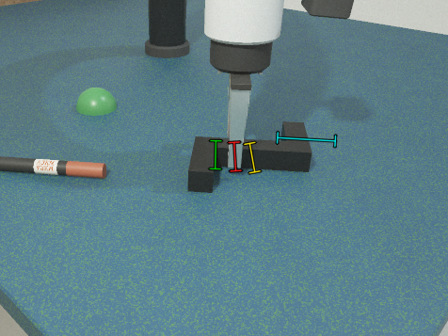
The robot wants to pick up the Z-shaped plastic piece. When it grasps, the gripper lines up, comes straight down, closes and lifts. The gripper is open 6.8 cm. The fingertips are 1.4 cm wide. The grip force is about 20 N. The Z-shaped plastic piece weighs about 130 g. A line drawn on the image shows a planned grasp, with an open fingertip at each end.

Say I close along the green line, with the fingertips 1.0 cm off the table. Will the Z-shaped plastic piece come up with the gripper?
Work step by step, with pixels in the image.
Open fingertips: (215, 168) and (215, 140)
Way in: a finger hits the Z-shaped plastic piece at (209, 157).
Answer: No.
